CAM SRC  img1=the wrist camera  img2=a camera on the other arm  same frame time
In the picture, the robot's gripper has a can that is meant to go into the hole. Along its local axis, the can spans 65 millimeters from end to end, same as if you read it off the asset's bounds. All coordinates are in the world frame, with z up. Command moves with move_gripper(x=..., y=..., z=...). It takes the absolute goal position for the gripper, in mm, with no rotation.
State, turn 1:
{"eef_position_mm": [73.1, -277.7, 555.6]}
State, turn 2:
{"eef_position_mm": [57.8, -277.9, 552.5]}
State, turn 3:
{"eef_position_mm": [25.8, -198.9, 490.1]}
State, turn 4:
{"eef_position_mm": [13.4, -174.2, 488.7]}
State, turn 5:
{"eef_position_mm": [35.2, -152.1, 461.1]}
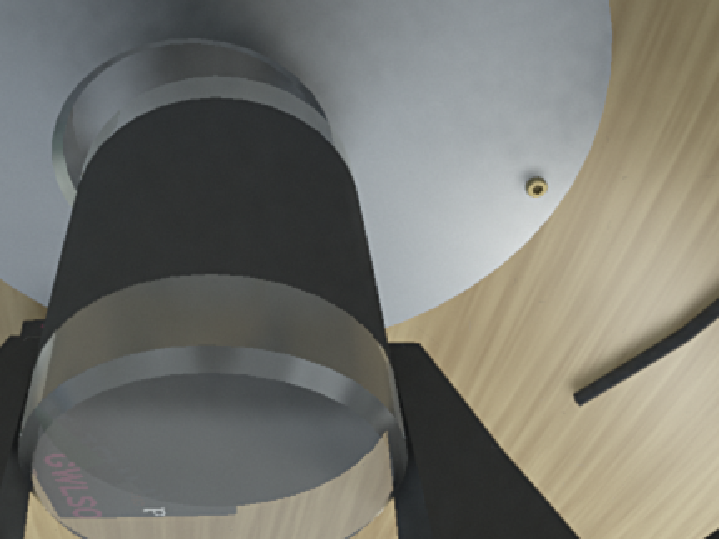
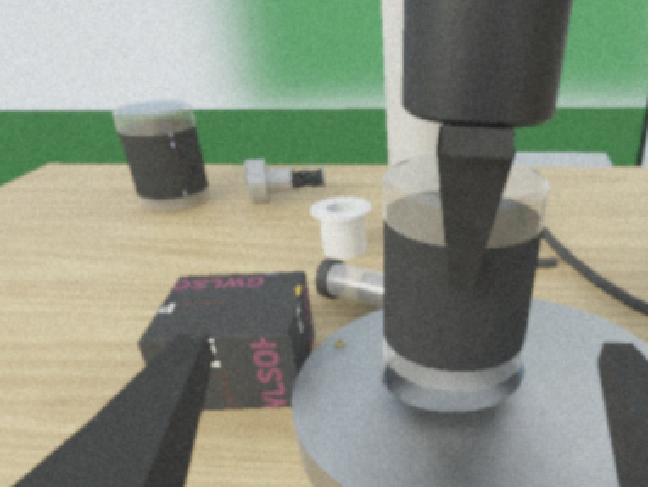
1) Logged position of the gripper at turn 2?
[57.8, -277.9, 552.5]
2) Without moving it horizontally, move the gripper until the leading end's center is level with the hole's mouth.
move_gripper(x=35.2, y=-152.1, z=452.1)
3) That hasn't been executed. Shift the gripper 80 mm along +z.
move_gripper(x=35.2, y=-152.1, z=541.1)
